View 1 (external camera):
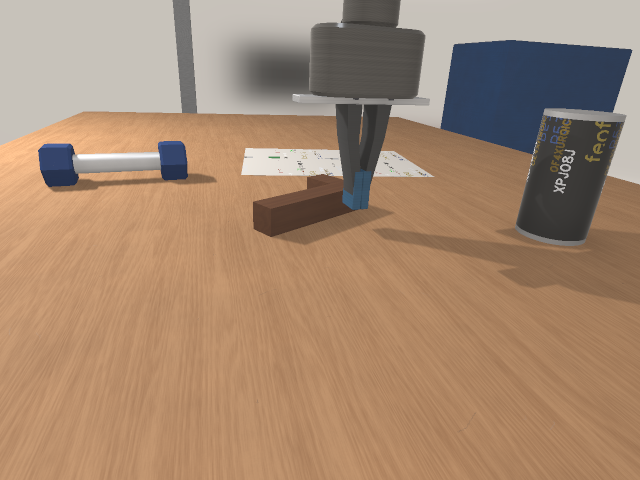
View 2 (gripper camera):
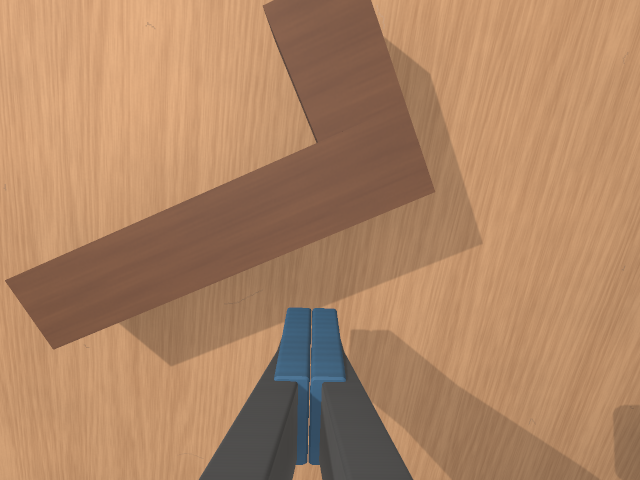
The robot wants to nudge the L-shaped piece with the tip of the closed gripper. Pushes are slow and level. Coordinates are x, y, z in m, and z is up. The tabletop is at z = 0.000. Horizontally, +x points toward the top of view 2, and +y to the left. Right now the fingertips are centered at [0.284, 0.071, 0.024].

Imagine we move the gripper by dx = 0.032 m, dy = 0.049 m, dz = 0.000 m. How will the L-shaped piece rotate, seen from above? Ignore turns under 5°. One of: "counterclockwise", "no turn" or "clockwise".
clockwise
